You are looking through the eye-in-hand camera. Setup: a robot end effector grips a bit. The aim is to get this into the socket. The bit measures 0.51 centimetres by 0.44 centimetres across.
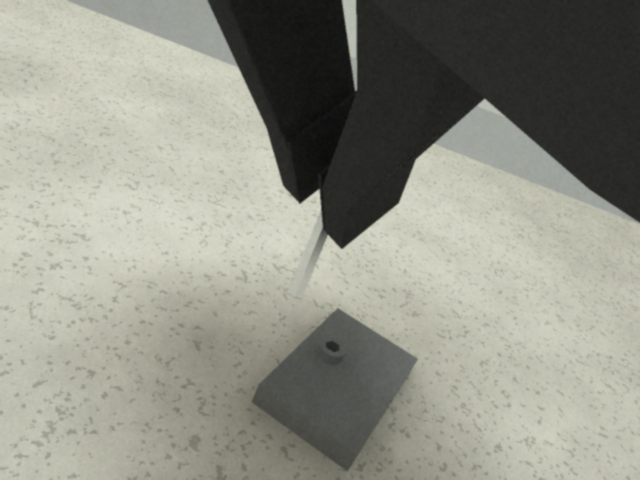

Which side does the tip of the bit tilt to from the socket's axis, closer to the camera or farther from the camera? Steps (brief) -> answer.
Tip at (294, 294)
20 mm back along its center line: (320, 232)
If it were straight, that would be at (317, 238)
The difference has a component of 8.6 px farther from the camera
At about 1.78 px/mm, that's 8.6 / 1.78 = 4.8 mm
Its rear end leans asin(4.8 / 20) = 14° that way, so its tip points closer to the camera
Answer: closer
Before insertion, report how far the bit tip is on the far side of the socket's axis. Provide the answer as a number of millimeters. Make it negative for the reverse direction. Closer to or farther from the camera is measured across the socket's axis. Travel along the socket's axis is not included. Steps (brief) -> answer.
Tip at (294, 294), socket at (332, 346)
Gap along the axis ≈ 27.6 mm
Pushed straight in, it lands at (267, 362)
Its miss has a component of 41.1 px closer to the camera
Scale that way ≈ 2.04 px/mm
Offset = 41.1 / 2.04 = 20.1 mm
Answer: -20.1
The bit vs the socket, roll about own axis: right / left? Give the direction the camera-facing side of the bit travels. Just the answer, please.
left
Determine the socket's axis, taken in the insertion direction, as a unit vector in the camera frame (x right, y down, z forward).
[-0.33, 0.81, 0.49]
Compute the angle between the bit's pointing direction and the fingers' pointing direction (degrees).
57
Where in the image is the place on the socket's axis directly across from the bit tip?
(362, 284)
